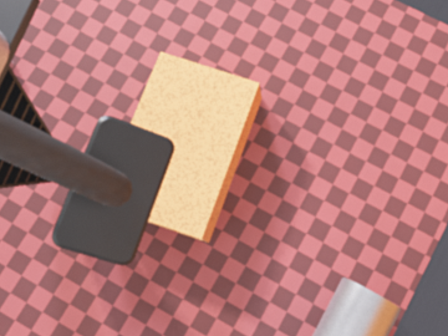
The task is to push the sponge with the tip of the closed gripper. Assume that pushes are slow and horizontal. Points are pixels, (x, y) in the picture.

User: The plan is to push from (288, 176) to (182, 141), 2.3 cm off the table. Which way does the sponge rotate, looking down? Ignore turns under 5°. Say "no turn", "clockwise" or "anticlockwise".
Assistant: no turn
